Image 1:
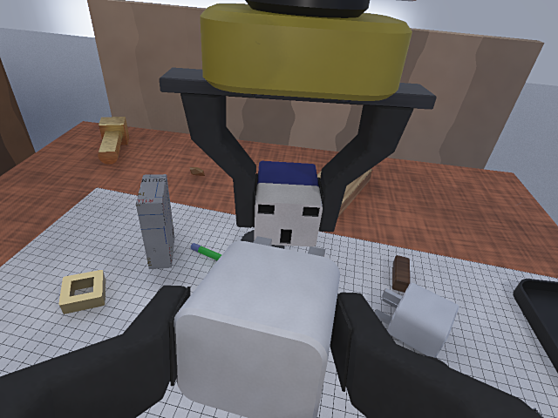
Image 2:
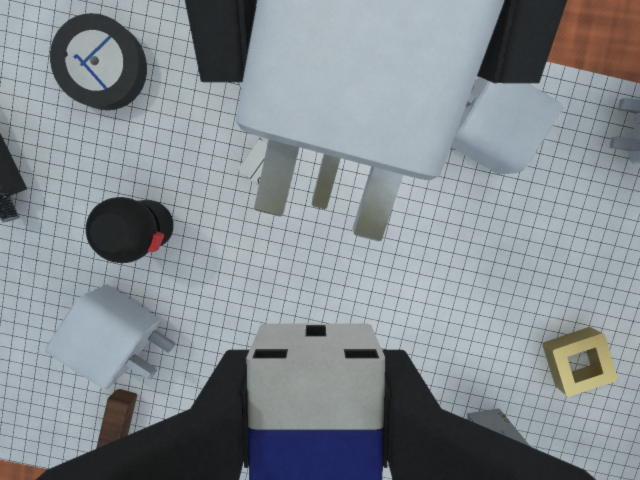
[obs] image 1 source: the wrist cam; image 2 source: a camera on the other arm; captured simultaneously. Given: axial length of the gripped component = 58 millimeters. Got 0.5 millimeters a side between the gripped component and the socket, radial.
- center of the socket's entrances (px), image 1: (287, 225)
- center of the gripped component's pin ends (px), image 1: (288, 266)
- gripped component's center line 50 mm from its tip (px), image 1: (252, 354)
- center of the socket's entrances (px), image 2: (315, 339)
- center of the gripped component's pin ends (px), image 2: (318, 212)
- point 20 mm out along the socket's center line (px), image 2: (315, 265)
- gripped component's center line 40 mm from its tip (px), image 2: (366, 33)
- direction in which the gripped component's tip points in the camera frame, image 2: [-0.25, 0.91, 0.33]
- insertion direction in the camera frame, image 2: [0.00, 0.99, 0.11]
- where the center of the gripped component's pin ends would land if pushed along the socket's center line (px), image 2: (318, 348)
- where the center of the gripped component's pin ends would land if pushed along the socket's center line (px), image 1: (286, 215)

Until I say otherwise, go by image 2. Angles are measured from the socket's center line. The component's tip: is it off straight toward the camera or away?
Away, by 14°.

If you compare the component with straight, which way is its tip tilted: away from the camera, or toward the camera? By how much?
Away from the camera, 14 degrees

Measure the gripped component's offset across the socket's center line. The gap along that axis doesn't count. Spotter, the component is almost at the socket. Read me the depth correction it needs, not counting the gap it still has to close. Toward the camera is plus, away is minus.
-6.4 mm

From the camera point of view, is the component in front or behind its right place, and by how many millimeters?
In front, 6.4 mm

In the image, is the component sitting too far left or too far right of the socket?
Right

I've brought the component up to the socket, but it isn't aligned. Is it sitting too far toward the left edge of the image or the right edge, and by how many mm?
The right edge, 0.7 mm

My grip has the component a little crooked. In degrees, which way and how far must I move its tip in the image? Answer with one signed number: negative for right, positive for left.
-15°
